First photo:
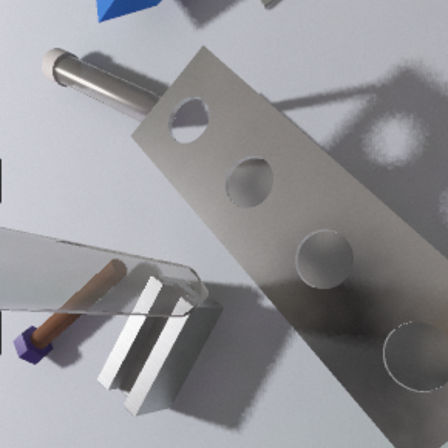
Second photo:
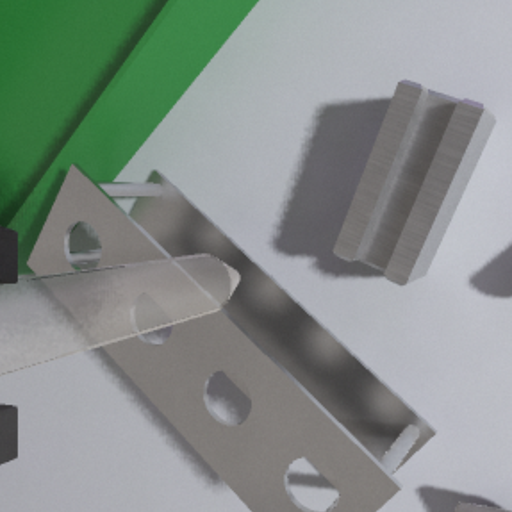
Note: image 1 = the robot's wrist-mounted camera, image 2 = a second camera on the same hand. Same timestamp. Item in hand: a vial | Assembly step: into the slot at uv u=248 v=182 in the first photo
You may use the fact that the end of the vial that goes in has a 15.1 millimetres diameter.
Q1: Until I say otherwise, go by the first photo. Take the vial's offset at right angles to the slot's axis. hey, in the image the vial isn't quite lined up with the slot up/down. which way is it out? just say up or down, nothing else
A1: down

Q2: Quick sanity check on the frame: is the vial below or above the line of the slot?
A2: Below
